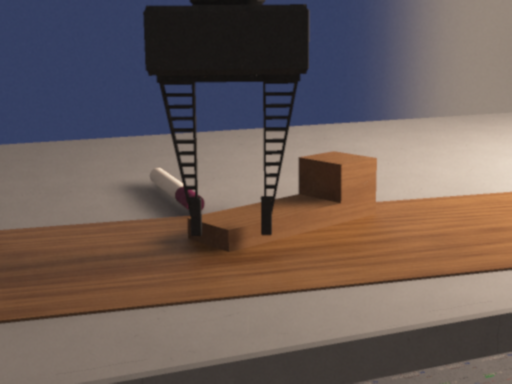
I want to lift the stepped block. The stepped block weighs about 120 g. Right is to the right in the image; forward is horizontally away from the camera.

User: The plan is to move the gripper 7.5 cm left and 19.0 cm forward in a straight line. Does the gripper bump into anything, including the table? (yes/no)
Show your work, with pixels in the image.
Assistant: Path of the gripper's tip: (231, 234) to (160, 182)
Height above the table: 1.1 cm to 1.1 cm
After 0.9 cm, a finger hits the stepped block at (257, 222).
Answer: yes
